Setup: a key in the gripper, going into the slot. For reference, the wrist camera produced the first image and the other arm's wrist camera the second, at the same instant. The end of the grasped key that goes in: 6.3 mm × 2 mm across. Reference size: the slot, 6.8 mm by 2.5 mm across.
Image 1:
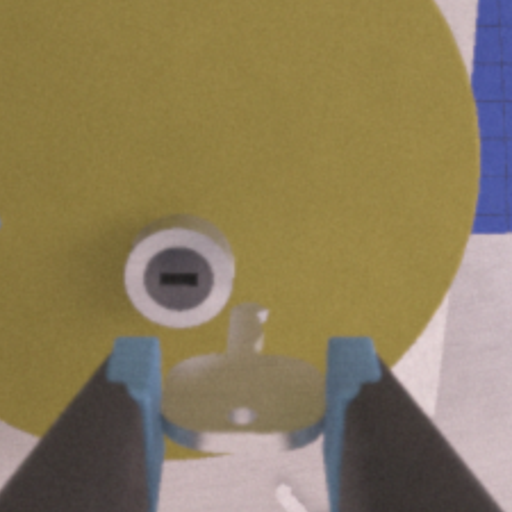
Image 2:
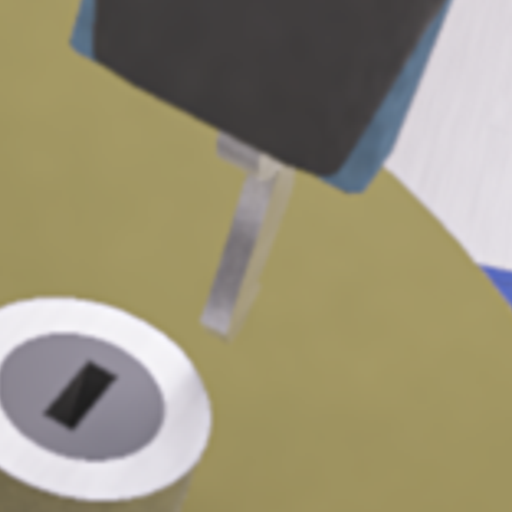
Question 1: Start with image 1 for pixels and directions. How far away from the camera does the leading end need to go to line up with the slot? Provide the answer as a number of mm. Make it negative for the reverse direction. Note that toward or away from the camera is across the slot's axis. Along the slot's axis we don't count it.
-4.4
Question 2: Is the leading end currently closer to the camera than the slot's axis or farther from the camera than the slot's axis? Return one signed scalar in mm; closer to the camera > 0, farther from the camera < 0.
-4.4
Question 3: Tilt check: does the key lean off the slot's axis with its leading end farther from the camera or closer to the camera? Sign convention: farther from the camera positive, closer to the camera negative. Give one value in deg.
1
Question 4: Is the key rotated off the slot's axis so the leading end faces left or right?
Right
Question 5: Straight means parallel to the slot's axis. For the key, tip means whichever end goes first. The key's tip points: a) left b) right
b
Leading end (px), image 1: (250, 307)
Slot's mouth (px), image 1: (178, 279)
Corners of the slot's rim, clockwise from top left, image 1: (158, 272), (198, 272), (198, 286), (159, 285)
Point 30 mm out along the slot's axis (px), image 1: (166, 361)
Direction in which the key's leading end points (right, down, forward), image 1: [0.03, -0.51, 0.86]
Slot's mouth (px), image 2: (80, 395)
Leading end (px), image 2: (222, 331)
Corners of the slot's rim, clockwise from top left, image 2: (88, 359), (118, 376), (72, 432), (41, 414)
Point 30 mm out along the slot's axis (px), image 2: (184, 71)
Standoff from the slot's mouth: 0.2 mm
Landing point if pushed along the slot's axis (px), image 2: (221, 333)
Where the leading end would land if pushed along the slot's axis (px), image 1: (250, 307)
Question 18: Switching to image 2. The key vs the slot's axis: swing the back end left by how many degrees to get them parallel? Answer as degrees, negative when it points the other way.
-1
